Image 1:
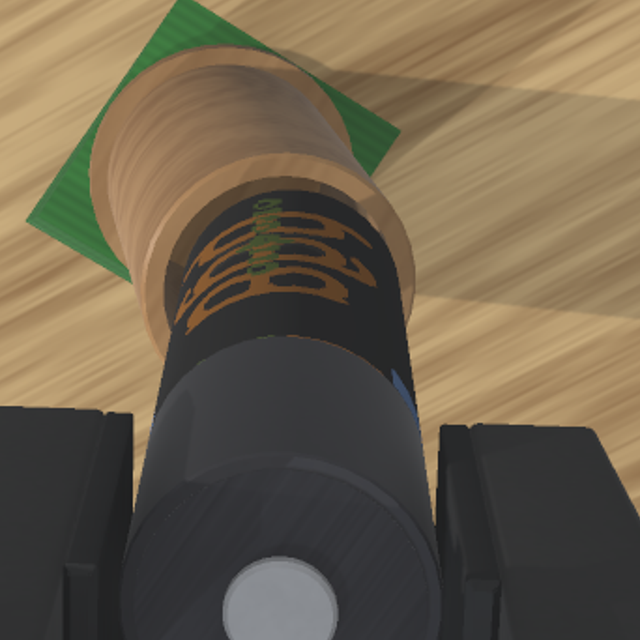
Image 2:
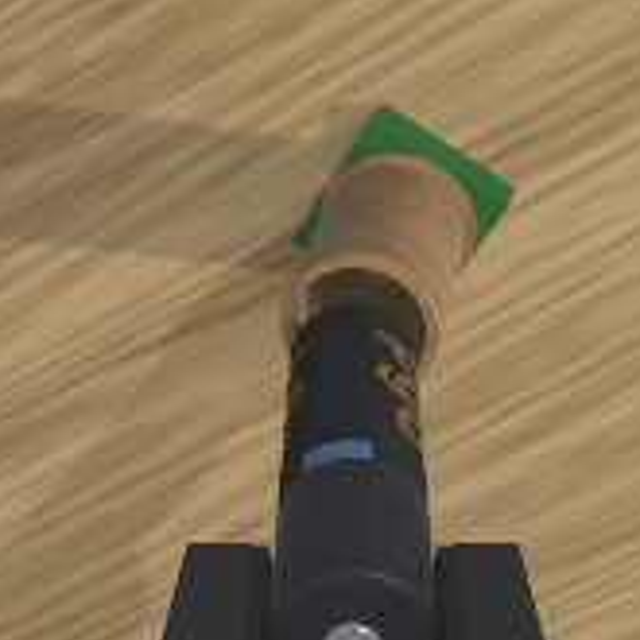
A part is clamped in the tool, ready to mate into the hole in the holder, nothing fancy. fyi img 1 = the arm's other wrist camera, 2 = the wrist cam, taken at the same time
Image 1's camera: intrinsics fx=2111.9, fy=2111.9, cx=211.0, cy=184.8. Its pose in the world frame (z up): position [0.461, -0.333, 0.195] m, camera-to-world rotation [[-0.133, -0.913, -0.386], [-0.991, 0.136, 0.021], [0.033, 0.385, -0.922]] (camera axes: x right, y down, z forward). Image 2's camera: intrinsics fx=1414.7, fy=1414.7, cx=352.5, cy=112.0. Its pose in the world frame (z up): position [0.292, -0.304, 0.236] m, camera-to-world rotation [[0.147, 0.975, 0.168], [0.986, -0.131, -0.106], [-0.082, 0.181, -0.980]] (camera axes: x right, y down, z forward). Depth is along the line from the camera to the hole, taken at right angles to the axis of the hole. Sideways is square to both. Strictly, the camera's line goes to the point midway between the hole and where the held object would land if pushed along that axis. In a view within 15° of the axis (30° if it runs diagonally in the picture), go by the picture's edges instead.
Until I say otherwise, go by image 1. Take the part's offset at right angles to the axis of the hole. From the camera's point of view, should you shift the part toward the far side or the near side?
The far side
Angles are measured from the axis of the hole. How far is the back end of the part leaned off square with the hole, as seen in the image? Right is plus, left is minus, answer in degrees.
-8°
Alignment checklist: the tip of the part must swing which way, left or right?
left
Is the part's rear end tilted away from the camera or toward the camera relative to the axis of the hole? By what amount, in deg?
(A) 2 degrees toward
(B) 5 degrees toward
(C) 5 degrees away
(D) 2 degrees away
B
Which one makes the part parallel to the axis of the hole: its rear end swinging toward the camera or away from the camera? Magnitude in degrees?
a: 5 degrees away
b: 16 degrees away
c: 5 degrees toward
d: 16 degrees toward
a
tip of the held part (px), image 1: (290, 294)
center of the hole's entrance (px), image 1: (279, 289)
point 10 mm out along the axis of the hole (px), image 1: (295, 320)
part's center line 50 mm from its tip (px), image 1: (284, 490)
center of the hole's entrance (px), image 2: (359, 329)
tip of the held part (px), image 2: (352, 357)
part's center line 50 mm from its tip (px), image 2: (352, 543)
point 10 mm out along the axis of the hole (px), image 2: (349, 357)
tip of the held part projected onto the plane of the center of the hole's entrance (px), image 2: (359, 338)
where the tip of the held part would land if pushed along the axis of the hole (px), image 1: (279, 273)
